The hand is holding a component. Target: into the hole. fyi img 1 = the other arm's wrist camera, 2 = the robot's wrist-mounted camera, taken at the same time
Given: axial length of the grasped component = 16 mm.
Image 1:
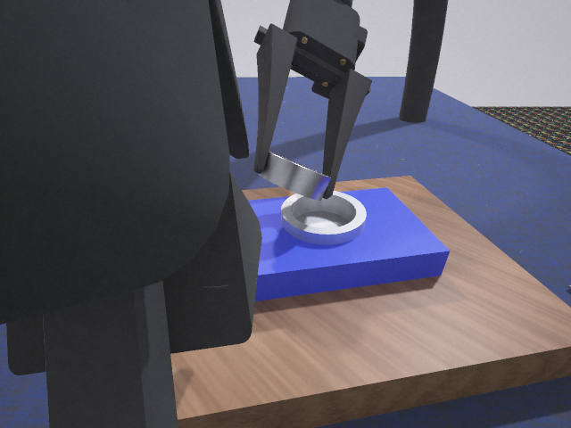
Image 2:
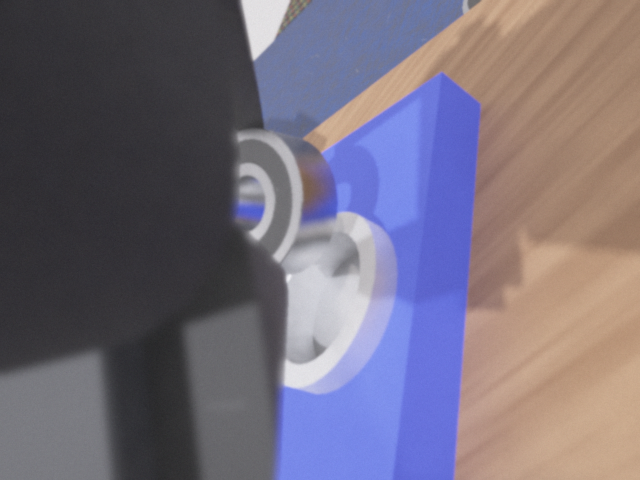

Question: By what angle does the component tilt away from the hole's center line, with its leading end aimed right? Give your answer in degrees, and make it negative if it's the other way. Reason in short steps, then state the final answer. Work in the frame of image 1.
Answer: Leading end at (290, 186)
10 mm back along its center line: (295, 172)
If it were straight, that would be at (290, 172)
The difference has a component of 5.6 px right
At about 1.53 px/mm, that's 5.6 / 1.53 = 3.7 mm
Its back end leans asin(3.7 / 10) = 22° that way, so its leading end points left
=> -22

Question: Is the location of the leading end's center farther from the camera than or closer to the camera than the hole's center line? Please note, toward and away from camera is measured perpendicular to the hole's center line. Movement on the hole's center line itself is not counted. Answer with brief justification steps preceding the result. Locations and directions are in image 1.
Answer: Image 1: leading end at (290, 186), hole at (323, 209)
Image 2: leading end at (282, 206), hole at (314, 294)
Let g be the gap along the axis, d the offset away from image 1's camera, and s the offset to the right in image 1
s ≈ -23.1 mm
In image 1 it looks 13.5 mm out along the axis: 0.85 g + 0.52 d + 0.03 s = 13.5
In image 2 it looks 20.2 mm out along the axis: 0.87 g - 0.49 d - 0.04 s = 20.2
Solving: g = 19.5 mm, d = -4.6 mm
=> closer

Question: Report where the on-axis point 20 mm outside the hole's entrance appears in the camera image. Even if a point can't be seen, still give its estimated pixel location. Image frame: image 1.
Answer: (324, 183)

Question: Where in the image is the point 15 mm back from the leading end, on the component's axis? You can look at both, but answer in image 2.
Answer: (248, 203)

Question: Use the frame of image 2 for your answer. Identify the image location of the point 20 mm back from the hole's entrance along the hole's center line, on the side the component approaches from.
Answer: (261, 273)

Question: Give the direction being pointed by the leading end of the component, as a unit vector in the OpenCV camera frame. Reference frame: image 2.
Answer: [0.63, -0.01, 0.77]

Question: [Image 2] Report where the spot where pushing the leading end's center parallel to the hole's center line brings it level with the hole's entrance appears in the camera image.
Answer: (330, 229)

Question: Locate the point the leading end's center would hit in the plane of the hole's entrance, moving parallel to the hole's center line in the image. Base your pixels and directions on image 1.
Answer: (290, 211)

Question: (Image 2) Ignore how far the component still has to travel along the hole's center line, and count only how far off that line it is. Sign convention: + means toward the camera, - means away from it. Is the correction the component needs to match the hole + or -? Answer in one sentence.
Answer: The correction is +.

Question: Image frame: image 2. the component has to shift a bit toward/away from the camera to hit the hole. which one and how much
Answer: toward, 8.4 mm
